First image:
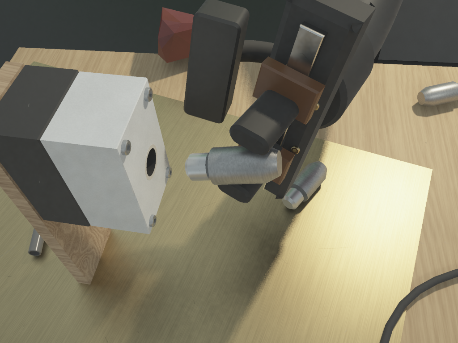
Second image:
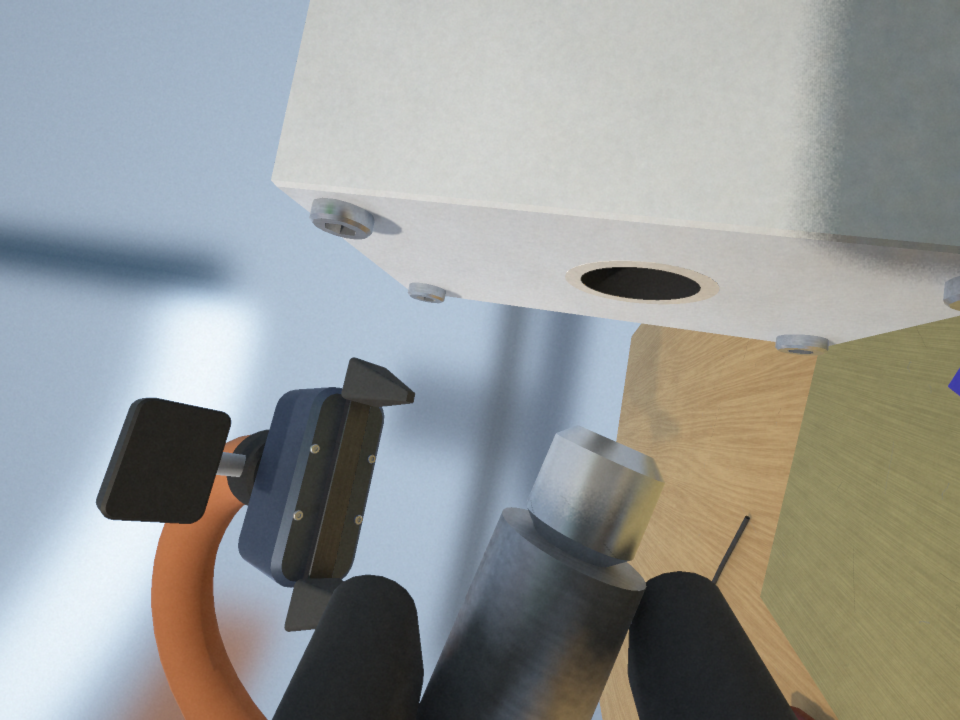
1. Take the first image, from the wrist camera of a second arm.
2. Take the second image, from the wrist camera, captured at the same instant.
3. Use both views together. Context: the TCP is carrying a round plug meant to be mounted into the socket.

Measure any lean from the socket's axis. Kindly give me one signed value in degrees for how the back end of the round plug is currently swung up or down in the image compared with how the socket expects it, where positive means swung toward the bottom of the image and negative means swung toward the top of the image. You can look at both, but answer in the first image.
-9°
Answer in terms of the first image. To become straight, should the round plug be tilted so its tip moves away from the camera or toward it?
It should be tilted so its tip moves toward the camera.
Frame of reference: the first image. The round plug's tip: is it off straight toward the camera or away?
Away, by 11°.
